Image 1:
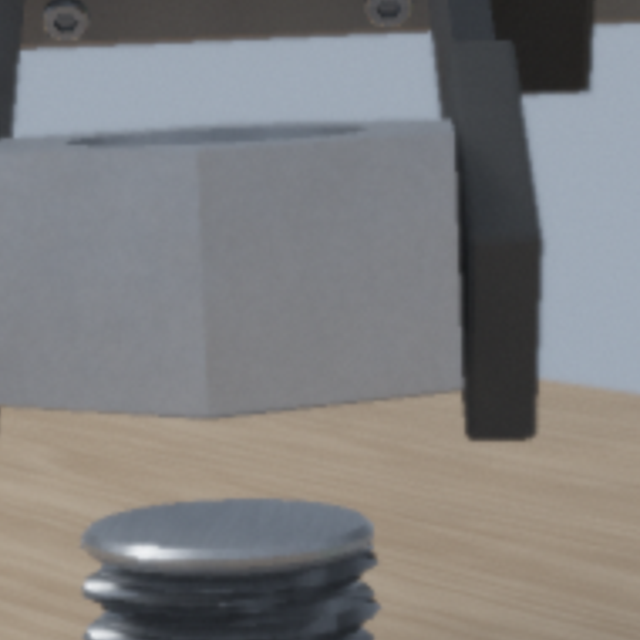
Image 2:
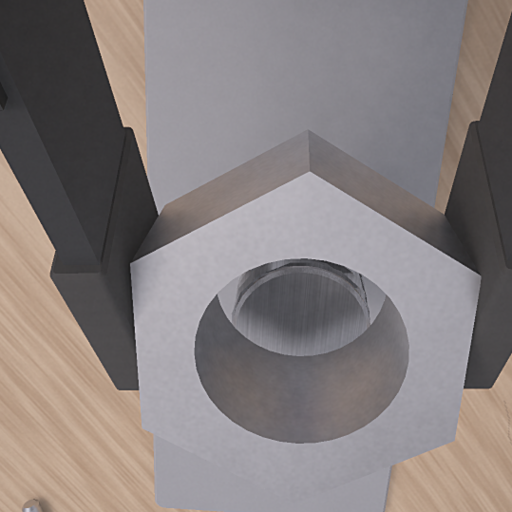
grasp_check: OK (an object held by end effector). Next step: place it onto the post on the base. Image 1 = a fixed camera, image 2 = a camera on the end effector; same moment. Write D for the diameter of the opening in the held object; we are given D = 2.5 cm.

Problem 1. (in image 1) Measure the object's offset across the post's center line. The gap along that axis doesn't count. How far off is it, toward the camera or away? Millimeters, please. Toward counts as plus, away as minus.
-13.7 mm

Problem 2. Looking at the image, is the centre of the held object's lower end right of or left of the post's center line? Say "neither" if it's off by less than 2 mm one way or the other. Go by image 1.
neither

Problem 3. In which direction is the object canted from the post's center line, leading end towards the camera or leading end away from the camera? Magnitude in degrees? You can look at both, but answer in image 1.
towards, 0.1 degrees
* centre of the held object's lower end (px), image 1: (226, 381)
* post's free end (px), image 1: (227, 523)
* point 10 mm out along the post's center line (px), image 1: (222, 397)
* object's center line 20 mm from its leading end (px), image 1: (216, 140)
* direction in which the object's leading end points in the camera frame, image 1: [0.05, 0.99, 0.11]
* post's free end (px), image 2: (301, 332)
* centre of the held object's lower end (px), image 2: (301, 282)
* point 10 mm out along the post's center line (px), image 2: (301, 365)
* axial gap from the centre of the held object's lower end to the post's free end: 9.4 mm
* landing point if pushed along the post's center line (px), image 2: (301, 256)
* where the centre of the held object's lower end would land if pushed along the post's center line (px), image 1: (231, 493)
